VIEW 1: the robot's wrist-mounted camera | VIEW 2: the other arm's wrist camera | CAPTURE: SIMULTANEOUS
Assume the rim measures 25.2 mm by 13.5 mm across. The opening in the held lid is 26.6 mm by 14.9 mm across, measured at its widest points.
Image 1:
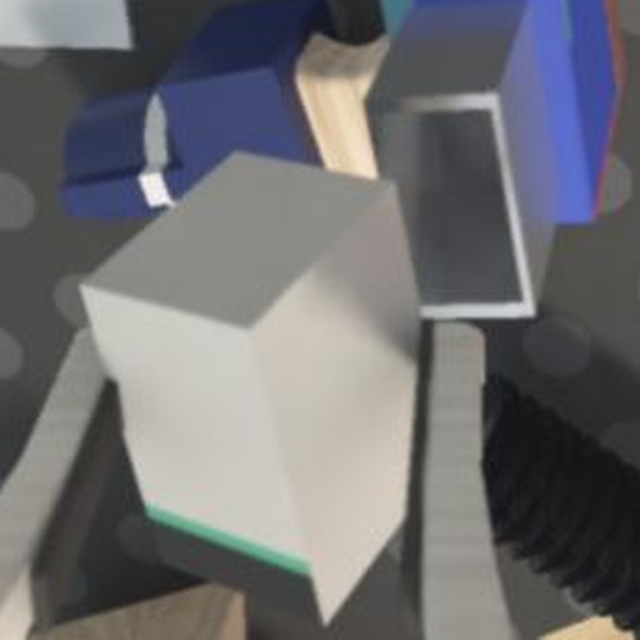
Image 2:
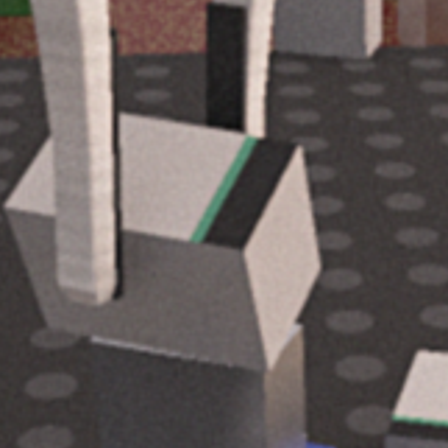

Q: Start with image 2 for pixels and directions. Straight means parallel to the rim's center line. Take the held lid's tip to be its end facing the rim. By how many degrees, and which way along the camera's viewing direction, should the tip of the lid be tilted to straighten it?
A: 19° toward the camera
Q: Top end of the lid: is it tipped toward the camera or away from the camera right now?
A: toward
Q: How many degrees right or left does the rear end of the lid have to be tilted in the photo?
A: 7° right.
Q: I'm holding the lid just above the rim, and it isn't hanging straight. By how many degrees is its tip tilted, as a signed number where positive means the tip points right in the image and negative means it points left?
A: 7°
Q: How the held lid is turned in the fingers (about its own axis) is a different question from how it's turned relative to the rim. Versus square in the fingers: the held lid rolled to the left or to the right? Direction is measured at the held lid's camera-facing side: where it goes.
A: right
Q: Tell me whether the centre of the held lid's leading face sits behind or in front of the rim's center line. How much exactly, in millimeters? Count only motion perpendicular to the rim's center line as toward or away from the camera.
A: 9.2 mm in front
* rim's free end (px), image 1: (449, 210)
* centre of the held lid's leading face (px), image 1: (345, 300)
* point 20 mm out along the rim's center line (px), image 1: (403, 341)
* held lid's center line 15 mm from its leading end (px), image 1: (246, 407)
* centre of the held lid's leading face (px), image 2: (186, 299)
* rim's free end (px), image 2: (197, 332)
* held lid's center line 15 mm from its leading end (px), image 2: (163, 212)
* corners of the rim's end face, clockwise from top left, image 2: (89, 340), (135, 297), (302, 325), (264, 370)
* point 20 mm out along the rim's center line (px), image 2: (187, 194)
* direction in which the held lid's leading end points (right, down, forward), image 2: [0.05, 0.61, 0.79]
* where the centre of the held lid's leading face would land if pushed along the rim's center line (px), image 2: (191, 366)
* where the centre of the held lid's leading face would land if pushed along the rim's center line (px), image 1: (370, 240)
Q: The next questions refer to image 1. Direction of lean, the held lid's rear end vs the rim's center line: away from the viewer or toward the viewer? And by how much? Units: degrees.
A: 11° away
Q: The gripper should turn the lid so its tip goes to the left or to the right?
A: So the tip goes to the left.
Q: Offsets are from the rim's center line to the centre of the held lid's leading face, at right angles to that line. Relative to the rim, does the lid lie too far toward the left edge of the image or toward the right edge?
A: It lies too far toward the left edge.
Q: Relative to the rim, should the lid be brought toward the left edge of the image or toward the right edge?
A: It should be brought toward the right edge.
